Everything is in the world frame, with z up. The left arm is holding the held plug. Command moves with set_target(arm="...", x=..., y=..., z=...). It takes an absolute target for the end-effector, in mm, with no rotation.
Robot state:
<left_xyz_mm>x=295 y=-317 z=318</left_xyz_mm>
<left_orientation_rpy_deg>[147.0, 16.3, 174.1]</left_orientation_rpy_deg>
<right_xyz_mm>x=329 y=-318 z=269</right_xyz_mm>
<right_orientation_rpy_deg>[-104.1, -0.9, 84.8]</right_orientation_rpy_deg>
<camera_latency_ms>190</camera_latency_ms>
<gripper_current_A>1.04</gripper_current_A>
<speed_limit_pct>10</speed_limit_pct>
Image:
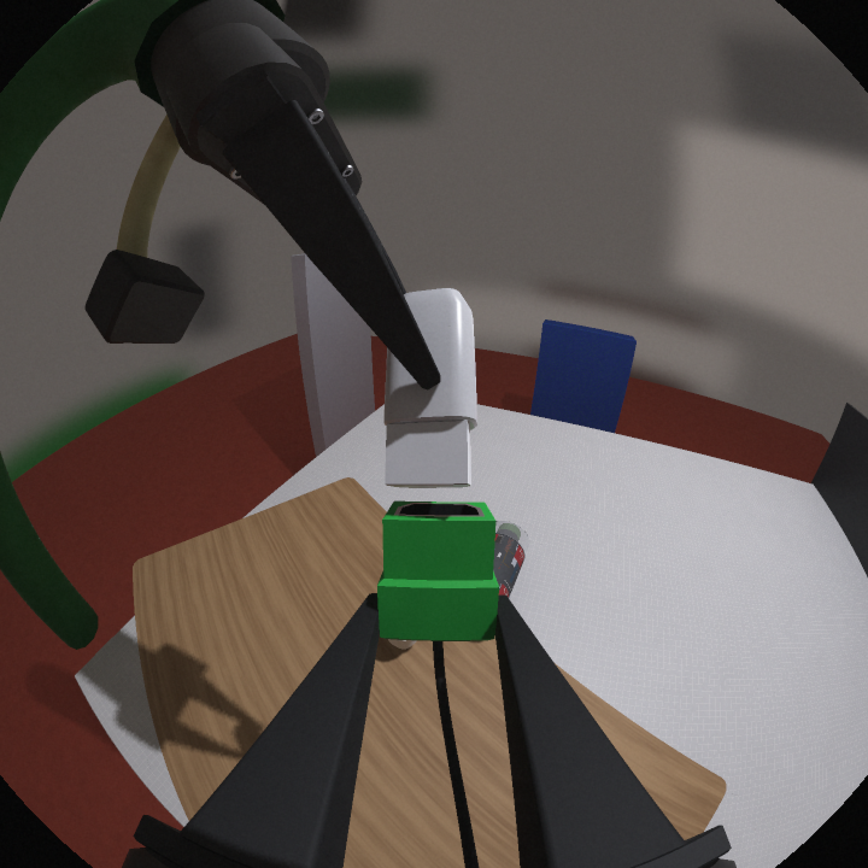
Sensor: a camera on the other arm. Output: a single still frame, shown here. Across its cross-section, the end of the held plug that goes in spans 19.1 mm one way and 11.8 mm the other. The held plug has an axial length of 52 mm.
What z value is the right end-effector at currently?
269 mm
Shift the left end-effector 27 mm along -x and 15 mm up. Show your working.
Now at x=295 y=-317 z=318
Move by x=-27 y=0 z=15
x: 295 - 27 = 268
y: -317 + 0 = -317
z: 318 + 15 = 333
So: set_target(arm="left", x=268, y=-317, z=333)
